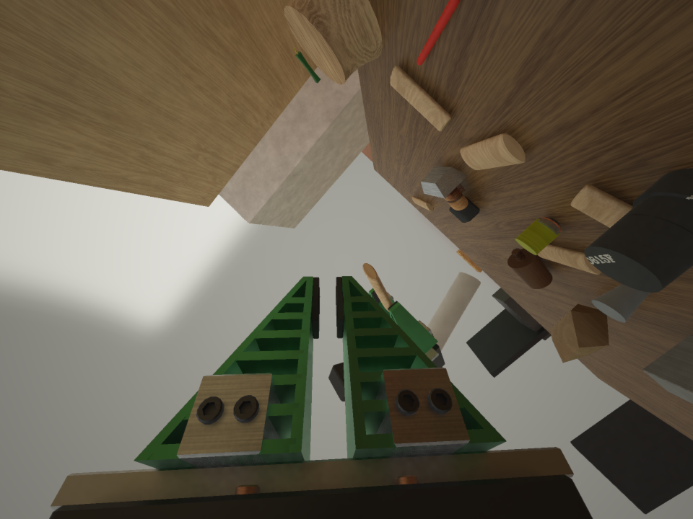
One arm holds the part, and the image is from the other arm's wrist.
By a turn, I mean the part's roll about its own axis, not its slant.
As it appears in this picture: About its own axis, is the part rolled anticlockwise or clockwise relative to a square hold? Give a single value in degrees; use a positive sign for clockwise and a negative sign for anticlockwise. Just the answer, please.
+11
